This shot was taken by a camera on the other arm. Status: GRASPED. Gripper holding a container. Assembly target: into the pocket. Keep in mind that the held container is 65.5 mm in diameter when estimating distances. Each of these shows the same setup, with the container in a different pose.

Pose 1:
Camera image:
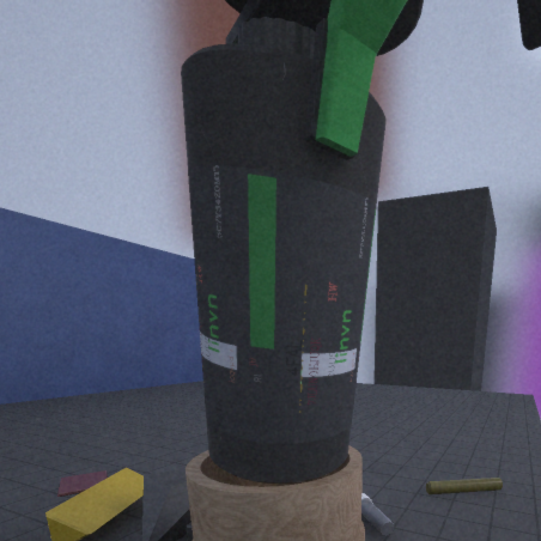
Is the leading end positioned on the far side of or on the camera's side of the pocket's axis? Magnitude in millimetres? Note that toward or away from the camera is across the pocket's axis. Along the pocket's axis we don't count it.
5.1 mm to the camera's side
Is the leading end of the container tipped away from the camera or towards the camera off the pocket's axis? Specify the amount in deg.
11° away
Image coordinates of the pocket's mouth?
(278, 458)
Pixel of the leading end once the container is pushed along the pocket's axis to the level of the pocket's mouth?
(282, 461)

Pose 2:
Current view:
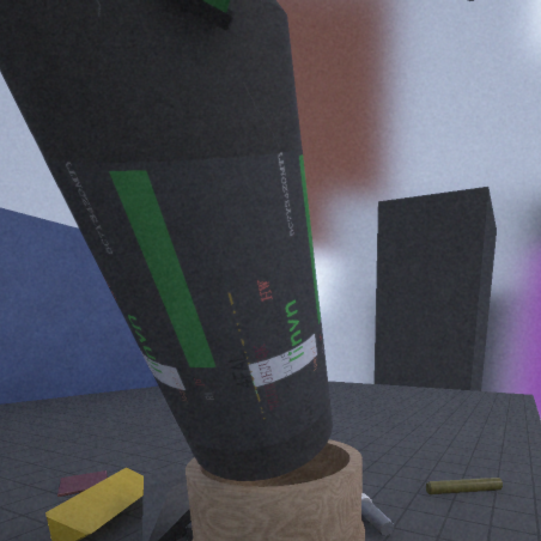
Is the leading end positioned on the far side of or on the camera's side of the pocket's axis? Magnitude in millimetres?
3.8 mm to the camera's side
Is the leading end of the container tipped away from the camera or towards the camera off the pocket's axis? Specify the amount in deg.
27° away
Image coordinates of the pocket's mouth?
(278, 458)
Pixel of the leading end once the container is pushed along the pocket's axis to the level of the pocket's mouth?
(267, 461)

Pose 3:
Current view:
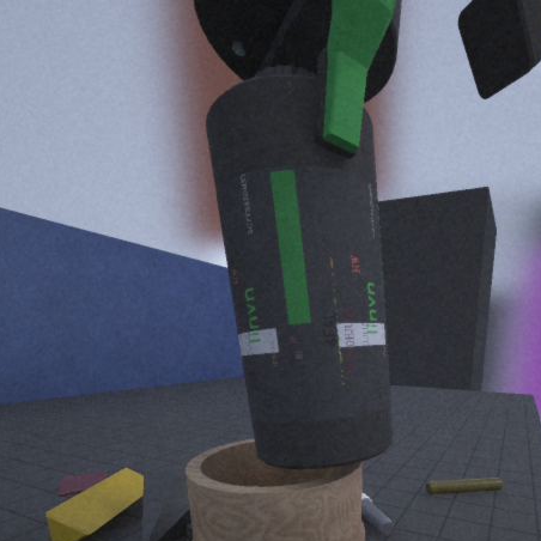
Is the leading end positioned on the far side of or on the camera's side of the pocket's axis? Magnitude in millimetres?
10.4 mm to the camera's side
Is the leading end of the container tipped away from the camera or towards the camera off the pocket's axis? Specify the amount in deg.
3° towards
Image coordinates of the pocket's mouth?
(278, 458)
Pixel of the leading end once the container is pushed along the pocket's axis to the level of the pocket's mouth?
(327, 462)

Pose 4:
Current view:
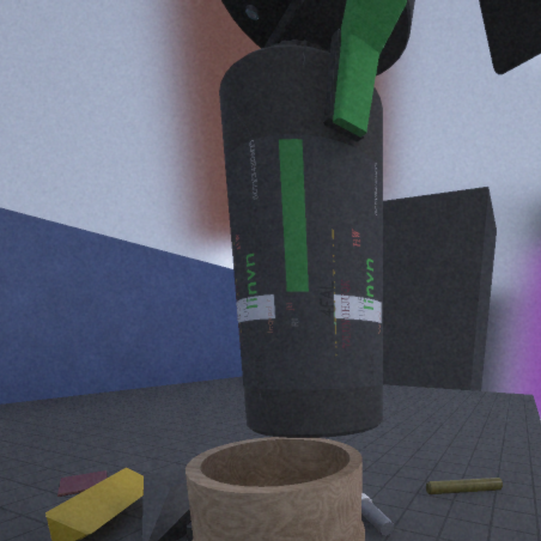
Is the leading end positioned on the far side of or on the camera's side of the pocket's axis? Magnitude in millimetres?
5.0 mm to the camera's side
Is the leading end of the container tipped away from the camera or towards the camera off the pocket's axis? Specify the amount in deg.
3° towards
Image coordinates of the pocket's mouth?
(278, 458)
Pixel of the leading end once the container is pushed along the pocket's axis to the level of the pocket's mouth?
(317, 459)

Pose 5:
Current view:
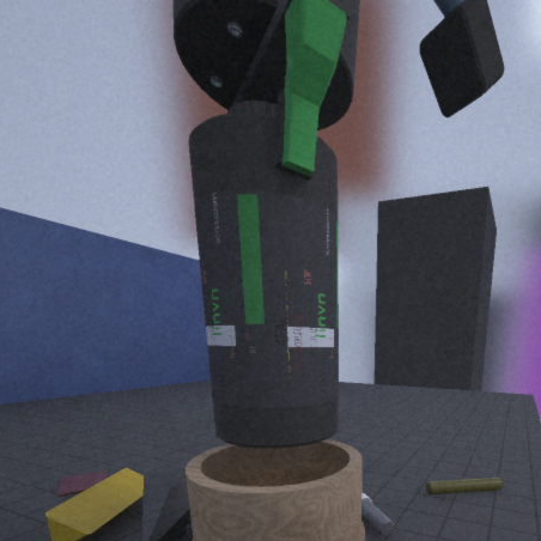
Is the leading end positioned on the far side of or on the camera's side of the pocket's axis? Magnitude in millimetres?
19.9 mm to the far side
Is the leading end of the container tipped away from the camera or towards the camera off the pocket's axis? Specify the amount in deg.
0°
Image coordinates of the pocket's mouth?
(278, 458)
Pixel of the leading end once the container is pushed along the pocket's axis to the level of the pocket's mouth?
(280, 446)

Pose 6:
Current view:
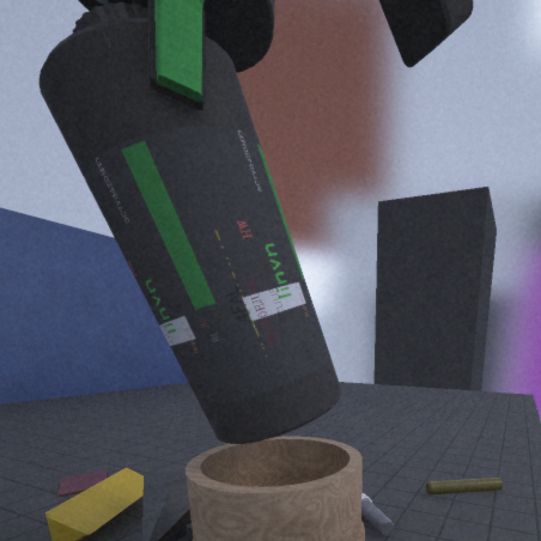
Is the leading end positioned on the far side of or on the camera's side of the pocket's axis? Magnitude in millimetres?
5.2 mm to the far side
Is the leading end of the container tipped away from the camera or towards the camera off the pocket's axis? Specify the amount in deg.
5° away
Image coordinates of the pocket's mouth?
(278, 458)
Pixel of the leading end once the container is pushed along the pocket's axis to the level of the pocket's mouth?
(283, 454)

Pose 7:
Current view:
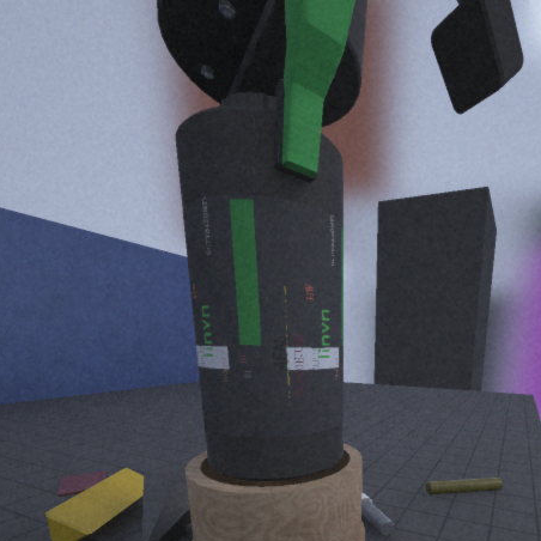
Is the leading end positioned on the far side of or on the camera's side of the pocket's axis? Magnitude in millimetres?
0.0 mm
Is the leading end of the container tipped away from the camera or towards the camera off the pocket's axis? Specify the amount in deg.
0°
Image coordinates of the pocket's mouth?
(278, 458)
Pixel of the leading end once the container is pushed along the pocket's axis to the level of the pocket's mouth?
(278, 458)

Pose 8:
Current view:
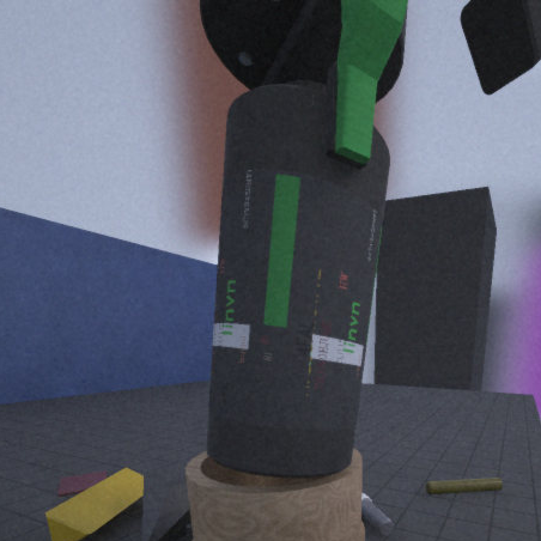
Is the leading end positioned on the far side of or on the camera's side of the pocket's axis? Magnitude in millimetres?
13.2 mm to the camera's side
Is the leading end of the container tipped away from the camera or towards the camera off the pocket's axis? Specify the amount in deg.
3° towards
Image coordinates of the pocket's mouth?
(278, 458)
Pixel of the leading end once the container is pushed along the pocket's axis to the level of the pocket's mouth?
(282, 466)
